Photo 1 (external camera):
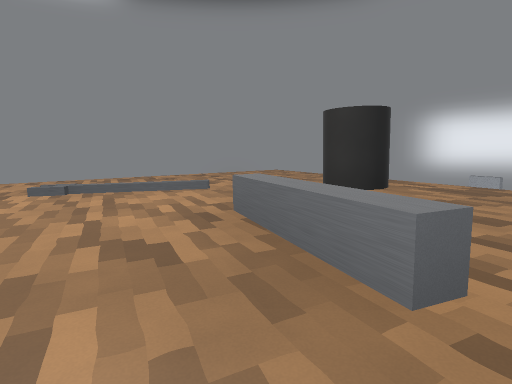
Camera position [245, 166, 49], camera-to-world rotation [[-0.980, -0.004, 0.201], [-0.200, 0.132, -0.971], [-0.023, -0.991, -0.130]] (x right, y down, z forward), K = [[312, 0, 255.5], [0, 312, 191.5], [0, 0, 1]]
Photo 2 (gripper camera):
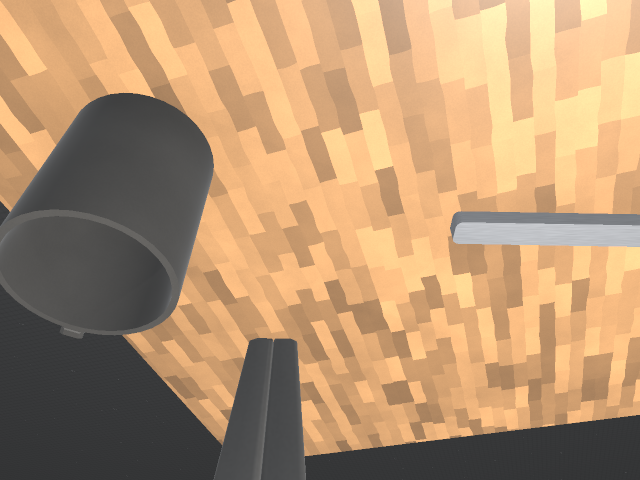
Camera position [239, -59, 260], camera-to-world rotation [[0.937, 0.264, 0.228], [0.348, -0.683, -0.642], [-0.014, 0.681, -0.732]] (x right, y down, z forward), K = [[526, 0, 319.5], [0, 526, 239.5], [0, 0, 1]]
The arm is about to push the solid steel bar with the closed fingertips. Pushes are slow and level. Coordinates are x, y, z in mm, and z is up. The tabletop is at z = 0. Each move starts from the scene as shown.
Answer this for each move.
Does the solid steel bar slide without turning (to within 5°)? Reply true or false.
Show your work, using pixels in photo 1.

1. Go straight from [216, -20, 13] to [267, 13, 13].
Center of mass: [299, 209]
Path: [371, 212] to [275, 223]
Looking along the push, its line passes 17 mm left of the center of mass.
Pushing on the left turns it clockwise.
Answer: false

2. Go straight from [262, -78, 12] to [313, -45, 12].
Center of mass: [299, 209]
Path: [297, 198] to [222, 204]
Looking along the push, its line passes 57 mm right of the center of mass.
Pushing on the right turns it counterclockwise.
Answer: false

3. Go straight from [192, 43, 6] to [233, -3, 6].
Center of mass: [299, 209]
Path: [466, 263] to [342, 229]
Looking along the push, its line passes 11 mm right of the center of mass.
The fingertip meets that side 81° from head-on, so it slides along it, and the force ends up near the center of mass.
Answer: true

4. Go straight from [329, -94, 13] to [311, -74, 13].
Center of mass: [299, 209]
Path: [222, 192] to [236, 196]
The line of the push goes through the center of mass.
That leaves almost no lever to turn it.
Answer: true
